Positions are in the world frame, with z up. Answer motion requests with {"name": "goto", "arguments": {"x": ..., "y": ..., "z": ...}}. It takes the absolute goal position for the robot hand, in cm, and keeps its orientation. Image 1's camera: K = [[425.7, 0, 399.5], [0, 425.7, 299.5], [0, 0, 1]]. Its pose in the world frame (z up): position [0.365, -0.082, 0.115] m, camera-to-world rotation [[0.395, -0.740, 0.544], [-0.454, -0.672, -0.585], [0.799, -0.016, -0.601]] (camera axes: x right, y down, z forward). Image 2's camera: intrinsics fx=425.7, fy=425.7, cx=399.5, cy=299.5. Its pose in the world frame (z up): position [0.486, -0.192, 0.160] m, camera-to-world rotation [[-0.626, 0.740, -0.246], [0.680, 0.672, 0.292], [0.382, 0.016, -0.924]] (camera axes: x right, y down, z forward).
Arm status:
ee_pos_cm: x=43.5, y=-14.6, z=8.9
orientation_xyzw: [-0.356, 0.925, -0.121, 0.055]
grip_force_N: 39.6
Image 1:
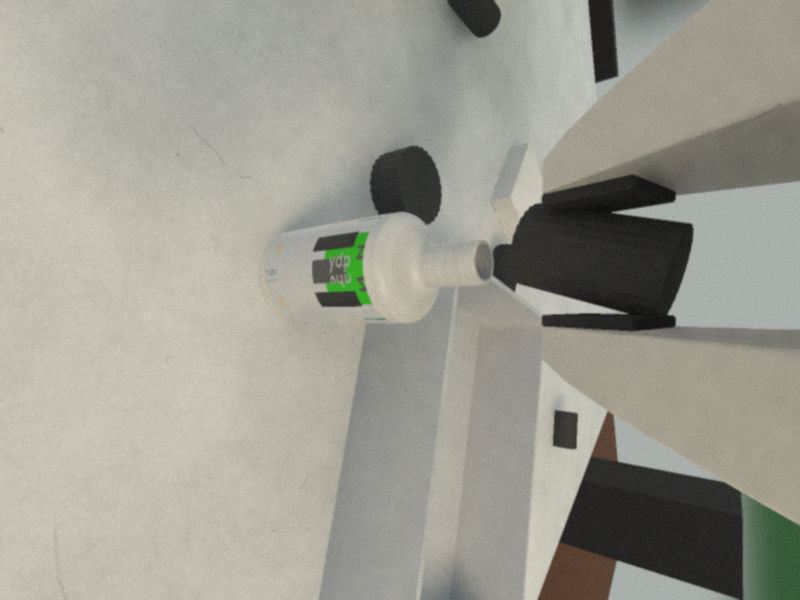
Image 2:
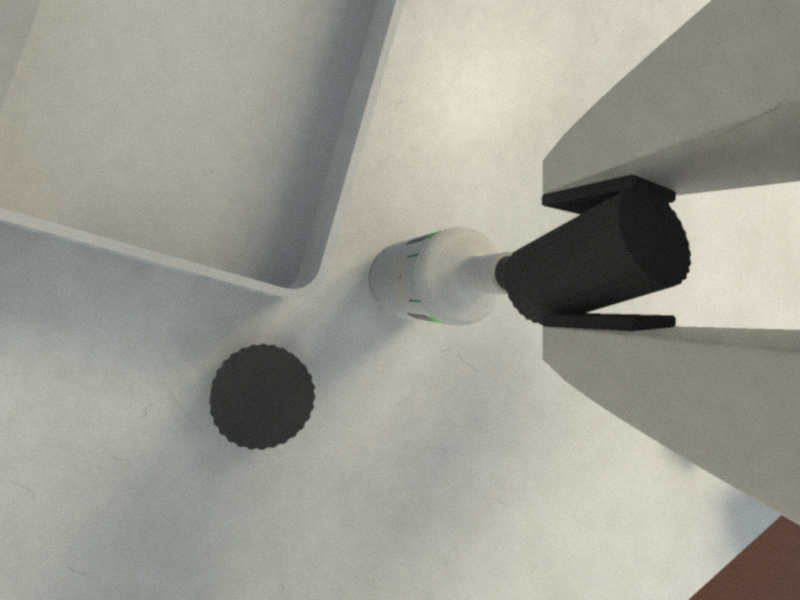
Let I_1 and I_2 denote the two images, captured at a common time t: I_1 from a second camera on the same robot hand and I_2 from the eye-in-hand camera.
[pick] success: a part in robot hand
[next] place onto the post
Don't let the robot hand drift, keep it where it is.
{"name": "goto", "arguments": {"x": 43.5, "y": -14.6, "z": 8.9}}
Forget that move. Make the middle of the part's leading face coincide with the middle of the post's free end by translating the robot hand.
{"name": "goto", "arguments": {"x": 43.2, "y": -14.8, "z": 7.8}}
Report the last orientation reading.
[-0.356, 0.925, -0.121, 0.055]
